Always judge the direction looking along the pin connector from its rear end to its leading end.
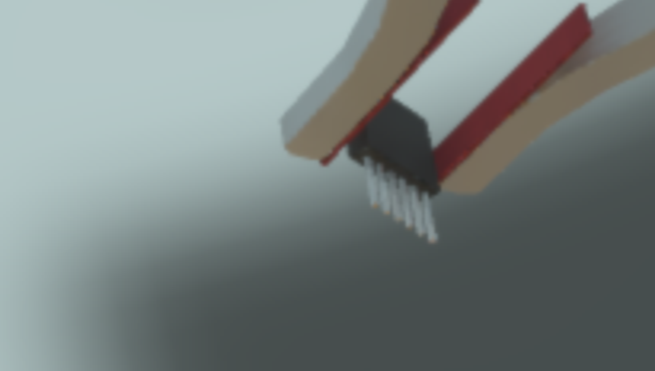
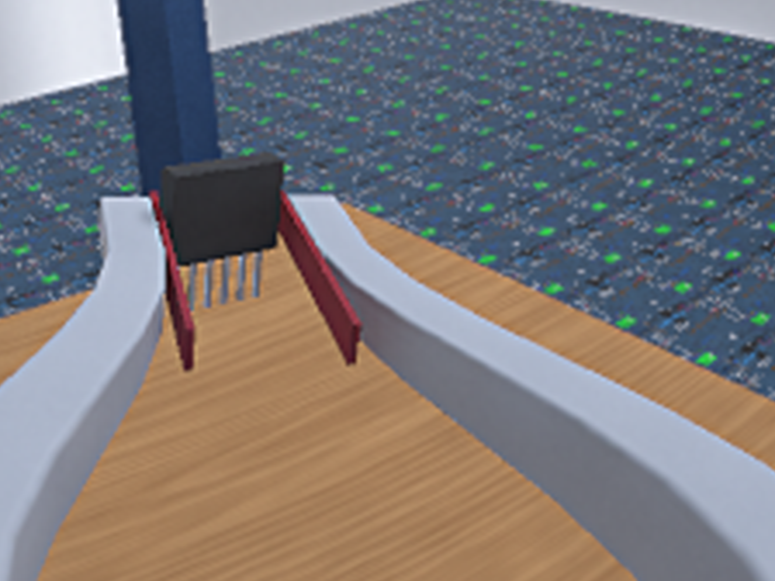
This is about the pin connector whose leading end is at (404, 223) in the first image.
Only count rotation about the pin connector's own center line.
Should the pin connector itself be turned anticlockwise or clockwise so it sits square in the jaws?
clockwise
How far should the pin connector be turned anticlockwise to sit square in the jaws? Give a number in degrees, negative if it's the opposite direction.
-21
